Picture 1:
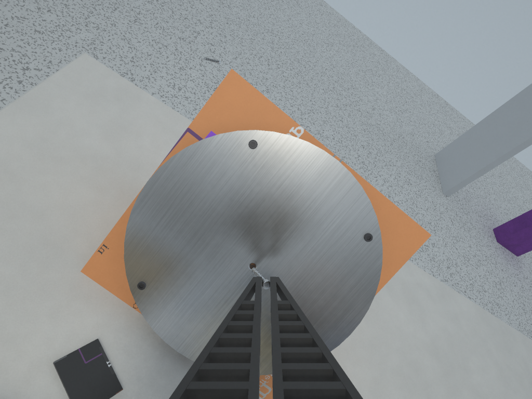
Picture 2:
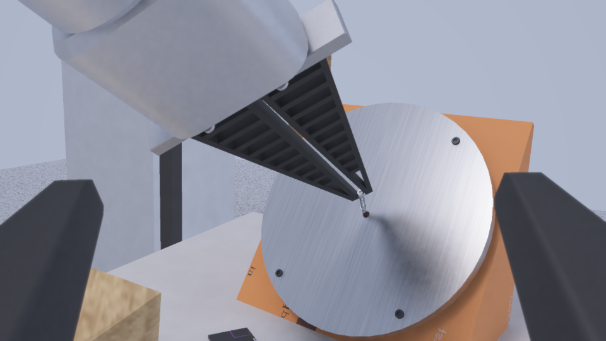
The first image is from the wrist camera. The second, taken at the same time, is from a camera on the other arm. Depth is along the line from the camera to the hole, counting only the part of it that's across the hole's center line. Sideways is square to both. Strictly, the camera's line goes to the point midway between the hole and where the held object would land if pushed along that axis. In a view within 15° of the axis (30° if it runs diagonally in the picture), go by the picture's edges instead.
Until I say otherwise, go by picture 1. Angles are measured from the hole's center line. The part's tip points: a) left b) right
a
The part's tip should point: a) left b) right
b
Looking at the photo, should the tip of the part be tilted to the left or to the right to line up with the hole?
To the right.
